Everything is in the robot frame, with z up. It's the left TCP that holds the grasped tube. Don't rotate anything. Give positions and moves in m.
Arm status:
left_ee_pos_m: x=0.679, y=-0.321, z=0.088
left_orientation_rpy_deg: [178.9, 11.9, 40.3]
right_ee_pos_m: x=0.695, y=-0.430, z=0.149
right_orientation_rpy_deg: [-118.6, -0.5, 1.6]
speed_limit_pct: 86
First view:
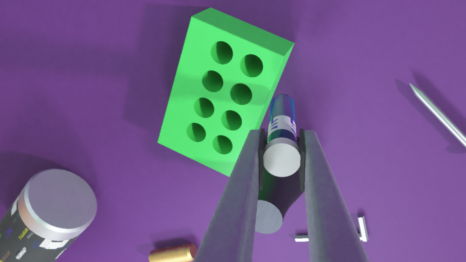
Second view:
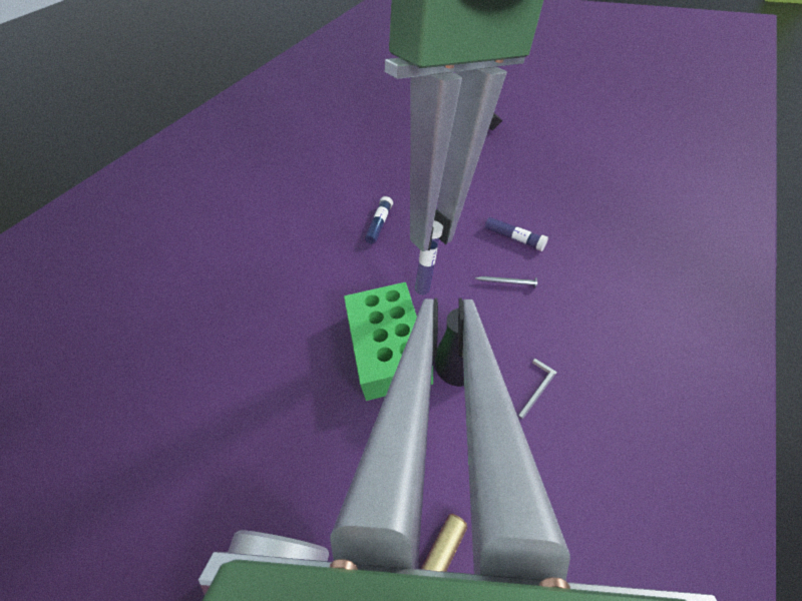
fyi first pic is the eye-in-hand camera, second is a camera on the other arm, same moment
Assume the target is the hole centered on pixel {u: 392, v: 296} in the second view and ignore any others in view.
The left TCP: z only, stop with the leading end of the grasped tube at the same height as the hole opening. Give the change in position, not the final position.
x=0.000, y=0.000, z=-0.010
